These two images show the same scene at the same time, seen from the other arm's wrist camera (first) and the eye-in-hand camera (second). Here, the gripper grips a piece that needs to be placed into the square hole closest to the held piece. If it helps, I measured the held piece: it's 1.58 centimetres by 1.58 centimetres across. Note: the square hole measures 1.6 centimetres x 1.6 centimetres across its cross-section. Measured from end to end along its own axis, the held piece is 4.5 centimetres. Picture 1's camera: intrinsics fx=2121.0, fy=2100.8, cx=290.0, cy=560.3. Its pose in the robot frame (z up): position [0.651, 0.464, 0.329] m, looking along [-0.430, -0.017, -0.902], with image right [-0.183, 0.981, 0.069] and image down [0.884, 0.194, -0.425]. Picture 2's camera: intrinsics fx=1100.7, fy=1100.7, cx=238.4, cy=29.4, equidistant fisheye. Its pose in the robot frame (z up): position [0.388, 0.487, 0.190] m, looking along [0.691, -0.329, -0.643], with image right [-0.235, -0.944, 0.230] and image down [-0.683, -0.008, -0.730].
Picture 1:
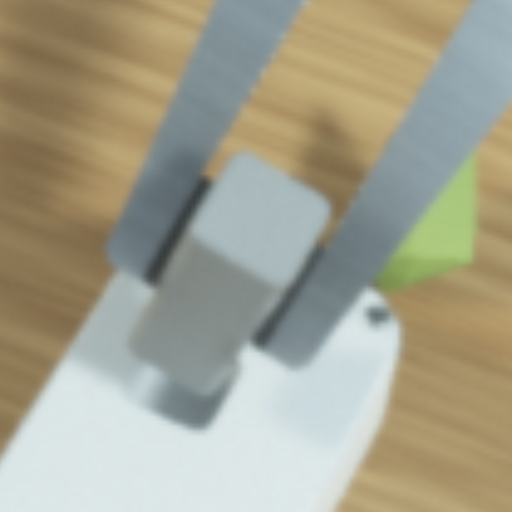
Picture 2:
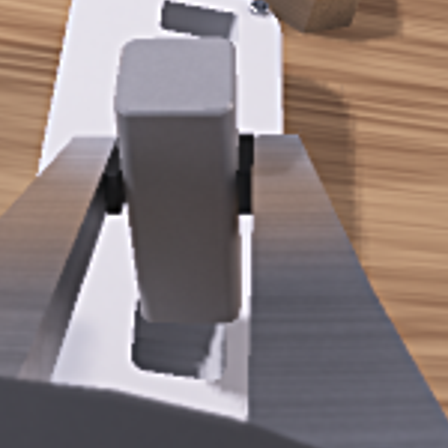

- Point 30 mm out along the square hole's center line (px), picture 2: (217, 231)
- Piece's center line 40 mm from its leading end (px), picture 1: (253, 231)
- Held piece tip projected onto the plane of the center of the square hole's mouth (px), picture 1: (185, 382)
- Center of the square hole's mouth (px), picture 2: (179, 336)

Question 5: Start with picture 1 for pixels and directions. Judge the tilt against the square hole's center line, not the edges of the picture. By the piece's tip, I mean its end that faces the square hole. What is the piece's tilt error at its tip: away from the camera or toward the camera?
The tip is off by 9° away from the camera.
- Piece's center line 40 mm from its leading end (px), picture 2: (177, 100)
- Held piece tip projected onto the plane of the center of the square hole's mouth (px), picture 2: (175, 333)
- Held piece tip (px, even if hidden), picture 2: (192, 286)

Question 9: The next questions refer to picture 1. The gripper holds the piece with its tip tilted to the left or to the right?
The tip is tilted to the left.

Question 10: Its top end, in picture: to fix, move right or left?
left
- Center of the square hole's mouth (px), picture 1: (182, 378)
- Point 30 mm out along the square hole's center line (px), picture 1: (187, 278)
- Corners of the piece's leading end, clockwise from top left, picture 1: (168, 275), (250, 323), (207, 397), (124, 349)
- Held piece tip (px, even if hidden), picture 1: (188, 336)
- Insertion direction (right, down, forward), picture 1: [-0.07, 0.43, 0.90]

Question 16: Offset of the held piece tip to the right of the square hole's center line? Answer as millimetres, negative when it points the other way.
0
